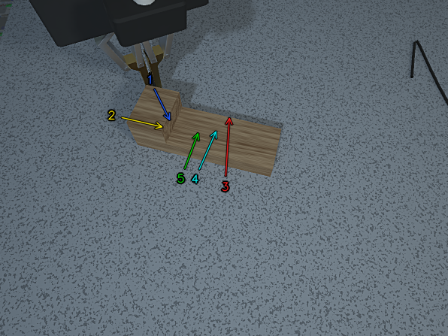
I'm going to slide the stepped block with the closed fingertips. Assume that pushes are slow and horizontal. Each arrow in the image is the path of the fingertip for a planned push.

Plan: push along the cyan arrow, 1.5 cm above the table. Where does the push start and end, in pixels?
From [199, 169] to [215, 131]

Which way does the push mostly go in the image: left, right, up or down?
up

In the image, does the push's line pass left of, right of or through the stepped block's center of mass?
Right of it

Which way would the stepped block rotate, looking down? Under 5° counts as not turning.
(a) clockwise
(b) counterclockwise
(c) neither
b
